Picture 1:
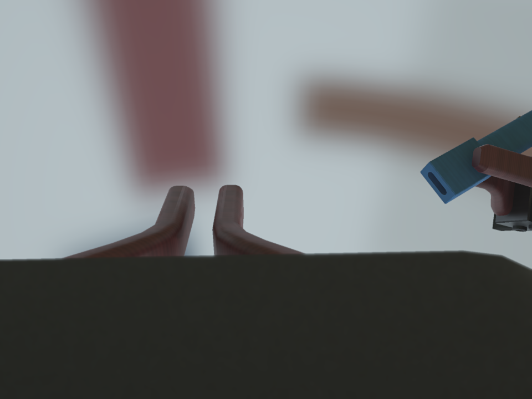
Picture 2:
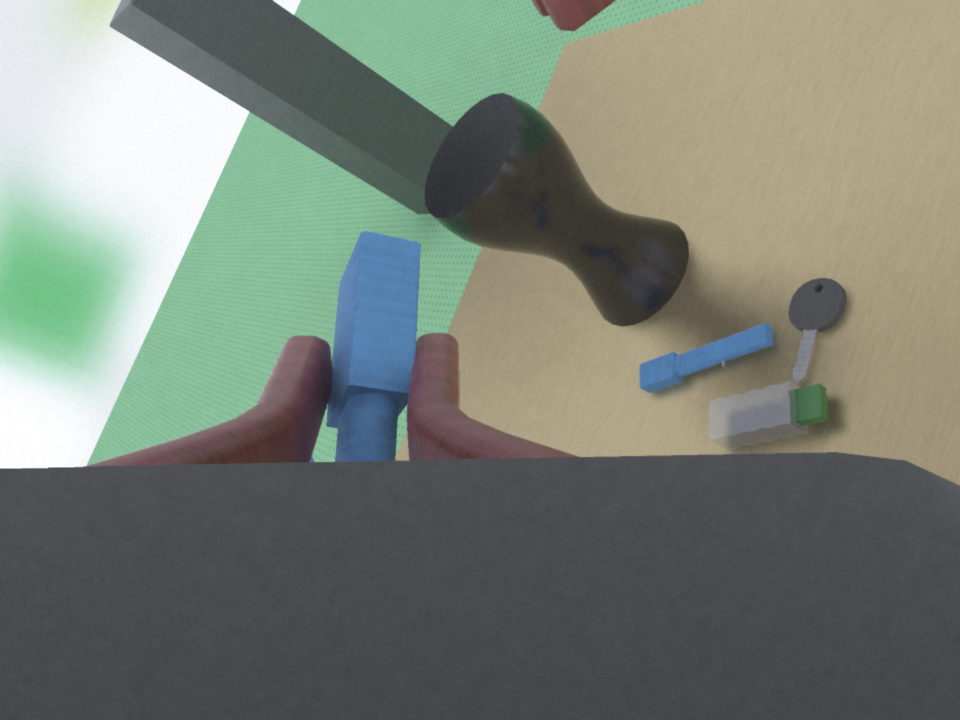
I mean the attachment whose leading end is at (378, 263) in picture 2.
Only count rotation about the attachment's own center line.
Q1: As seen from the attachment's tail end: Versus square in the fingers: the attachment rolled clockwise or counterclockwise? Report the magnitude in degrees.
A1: 20° clockwise

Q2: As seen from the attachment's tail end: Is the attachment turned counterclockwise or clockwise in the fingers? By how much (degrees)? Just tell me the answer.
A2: 20° clockwise
